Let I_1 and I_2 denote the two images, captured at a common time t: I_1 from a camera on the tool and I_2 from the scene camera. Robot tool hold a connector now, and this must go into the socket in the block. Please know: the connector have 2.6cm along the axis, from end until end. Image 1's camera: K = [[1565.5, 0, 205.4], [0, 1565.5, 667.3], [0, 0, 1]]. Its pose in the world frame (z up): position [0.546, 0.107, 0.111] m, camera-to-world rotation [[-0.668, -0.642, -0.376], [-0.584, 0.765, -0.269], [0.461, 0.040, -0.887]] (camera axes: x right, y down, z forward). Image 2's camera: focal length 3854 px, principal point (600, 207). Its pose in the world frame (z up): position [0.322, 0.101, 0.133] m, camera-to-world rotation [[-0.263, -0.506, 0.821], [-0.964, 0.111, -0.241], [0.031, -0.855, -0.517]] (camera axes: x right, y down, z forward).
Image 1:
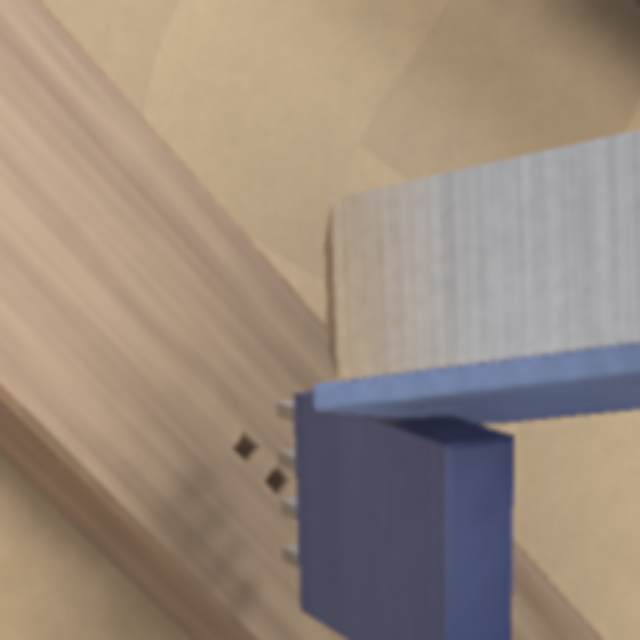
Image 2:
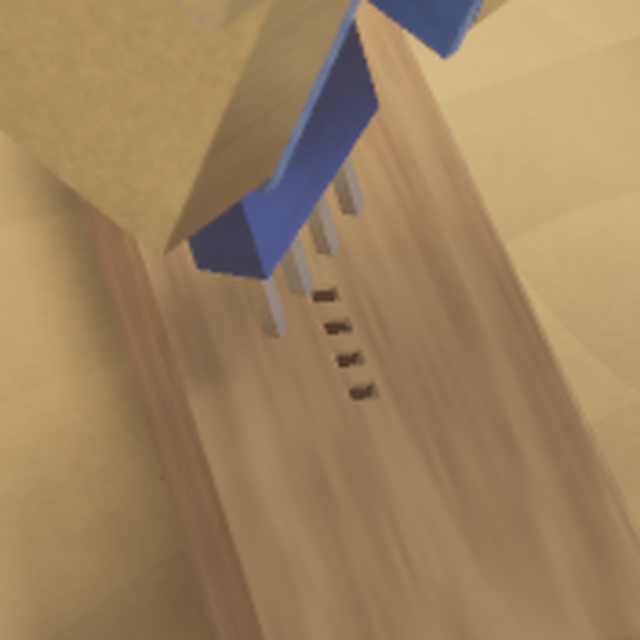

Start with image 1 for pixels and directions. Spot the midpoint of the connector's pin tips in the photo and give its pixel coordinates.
(286, 481)
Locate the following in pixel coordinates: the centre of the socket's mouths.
(292, 497)
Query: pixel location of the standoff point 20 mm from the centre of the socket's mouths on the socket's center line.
(454, 479)
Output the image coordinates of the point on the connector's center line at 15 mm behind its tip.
(386, 527)
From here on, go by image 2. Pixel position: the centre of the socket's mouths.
(342, 341)
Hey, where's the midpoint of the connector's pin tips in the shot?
(315, 269)
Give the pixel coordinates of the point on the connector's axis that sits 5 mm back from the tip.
(295, 205)
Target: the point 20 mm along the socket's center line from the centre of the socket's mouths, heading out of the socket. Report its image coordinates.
(340, 38)
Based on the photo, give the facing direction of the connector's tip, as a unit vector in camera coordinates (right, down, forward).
[0.18, 0.74, 0.65]
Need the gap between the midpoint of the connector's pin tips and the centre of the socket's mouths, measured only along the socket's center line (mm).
3.5
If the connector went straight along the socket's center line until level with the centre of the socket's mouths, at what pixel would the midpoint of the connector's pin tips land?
(316, 320)
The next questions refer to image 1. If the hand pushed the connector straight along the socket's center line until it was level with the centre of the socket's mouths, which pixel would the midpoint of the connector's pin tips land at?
(261, 484)
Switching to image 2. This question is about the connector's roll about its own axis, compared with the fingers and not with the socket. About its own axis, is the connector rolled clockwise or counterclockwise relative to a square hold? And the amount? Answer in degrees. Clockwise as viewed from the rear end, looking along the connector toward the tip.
7° counterclockwise
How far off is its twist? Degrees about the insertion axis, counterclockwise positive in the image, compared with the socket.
-39
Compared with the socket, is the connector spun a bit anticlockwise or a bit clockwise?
clockwise
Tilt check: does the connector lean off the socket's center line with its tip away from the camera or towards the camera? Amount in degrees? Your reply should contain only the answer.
10° away
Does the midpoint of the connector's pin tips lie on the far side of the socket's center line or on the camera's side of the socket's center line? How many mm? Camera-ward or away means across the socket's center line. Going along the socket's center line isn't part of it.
2.3 mm to the far side
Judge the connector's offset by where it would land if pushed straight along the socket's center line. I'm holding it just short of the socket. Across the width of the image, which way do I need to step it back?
To the right.
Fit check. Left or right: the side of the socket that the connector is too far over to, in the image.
Left
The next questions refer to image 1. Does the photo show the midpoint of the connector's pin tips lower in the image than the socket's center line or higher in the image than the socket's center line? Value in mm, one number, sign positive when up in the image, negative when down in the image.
+1.2
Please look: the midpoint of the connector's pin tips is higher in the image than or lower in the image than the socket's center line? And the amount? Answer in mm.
1.2 mm higher
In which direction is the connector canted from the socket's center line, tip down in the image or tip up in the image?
Up
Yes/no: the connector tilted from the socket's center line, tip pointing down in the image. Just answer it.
No
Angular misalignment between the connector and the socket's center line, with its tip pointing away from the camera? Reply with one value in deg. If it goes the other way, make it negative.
+7
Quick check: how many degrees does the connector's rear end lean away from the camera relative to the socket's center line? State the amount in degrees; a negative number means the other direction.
-7
